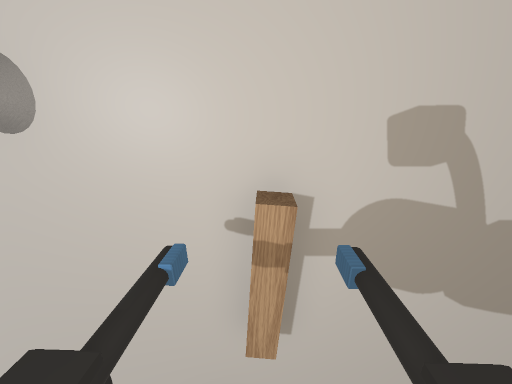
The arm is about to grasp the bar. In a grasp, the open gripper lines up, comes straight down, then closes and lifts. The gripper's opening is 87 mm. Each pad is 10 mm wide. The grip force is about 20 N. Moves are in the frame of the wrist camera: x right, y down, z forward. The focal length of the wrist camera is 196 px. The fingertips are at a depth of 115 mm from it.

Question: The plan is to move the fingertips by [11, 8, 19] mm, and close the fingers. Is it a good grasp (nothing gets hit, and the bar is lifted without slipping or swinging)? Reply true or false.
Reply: false

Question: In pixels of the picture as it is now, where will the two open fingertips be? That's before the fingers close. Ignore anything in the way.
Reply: [212, 256] and [340, 257]
